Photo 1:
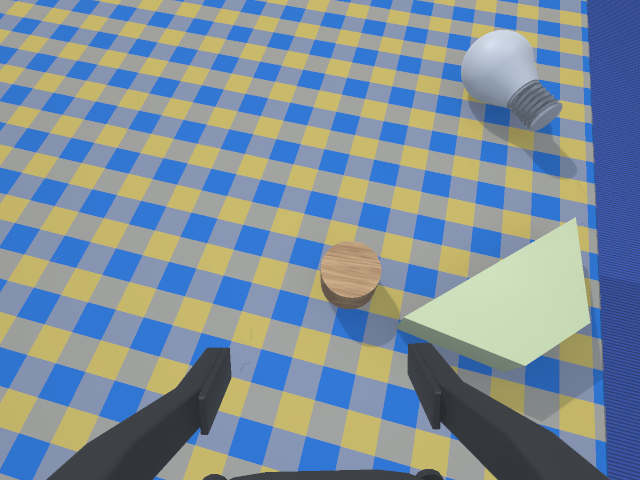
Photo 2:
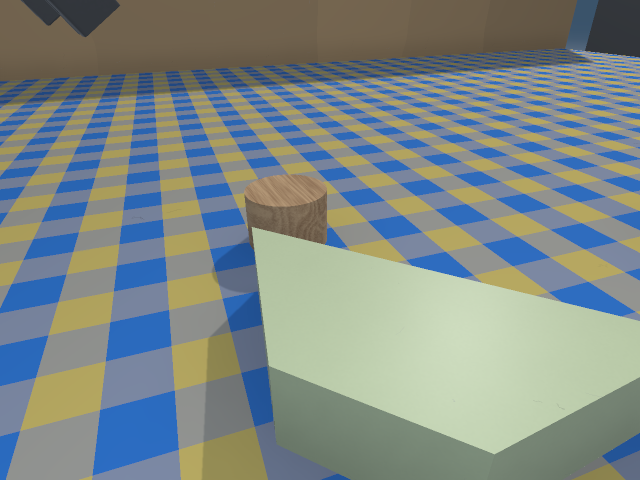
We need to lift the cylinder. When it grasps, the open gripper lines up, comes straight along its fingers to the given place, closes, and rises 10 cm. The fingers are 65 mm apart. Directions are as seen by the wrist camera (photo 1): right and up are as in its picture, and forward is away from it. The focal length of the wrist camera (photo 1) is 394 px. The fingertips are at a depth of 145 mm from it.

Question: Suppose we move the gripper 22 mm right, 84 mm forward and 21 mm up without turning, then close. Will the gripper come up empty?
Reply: Yes.

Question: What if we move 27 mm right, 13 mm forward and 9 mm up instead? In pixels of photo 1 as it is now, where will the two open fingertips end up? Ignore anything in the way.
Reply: (305, 330) and (466, 327)

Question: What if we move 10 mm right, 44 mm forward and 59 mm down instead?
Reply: (273, 456) and (408, 452)

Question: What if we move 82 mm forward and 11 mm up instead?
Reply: (263, 298) and (375, 295)

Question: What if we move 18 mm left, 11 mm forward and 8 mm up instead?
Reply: (190, 334) and (354, 330)
